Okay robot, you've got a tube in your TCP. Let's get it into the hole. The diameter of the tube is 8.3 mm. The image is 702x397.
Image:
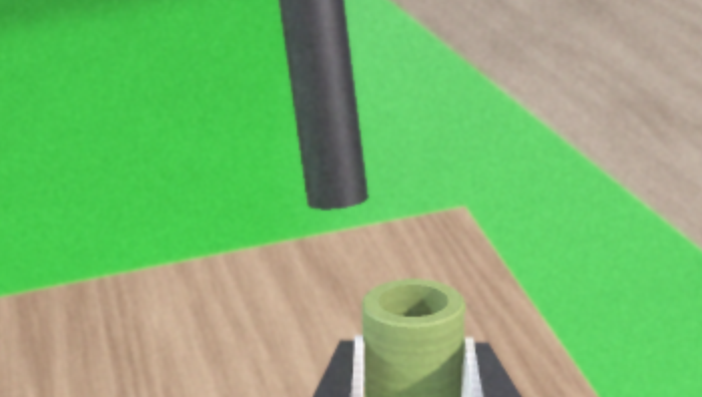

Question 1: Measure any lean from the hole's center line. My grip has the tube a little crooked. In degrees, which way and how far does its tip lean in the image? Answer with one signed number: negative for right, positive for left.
-6°
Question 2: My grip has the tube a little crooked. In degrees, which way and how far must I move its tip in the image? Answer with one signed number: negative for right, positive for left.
6°
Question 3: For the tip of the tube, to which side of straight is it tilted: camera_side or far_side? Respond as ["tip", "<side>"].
["tip", "camera_side"]
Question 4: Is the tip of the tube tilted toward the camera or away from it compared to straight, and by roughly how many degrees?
Toward the camera, 7°
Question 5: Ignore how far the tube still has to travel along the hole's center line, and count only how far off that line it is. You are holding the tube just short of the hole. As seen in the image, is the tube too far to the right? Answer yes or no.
No
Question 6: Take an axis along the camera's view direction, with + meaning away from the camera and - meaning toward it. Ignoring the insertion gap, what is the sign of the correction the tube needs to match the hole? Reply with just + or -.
+
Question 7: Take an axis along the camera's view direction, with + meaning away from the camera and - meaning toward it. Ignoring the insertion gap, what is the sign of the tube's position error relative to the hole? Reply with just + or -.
-
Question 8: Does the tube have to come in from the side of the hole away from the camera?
No
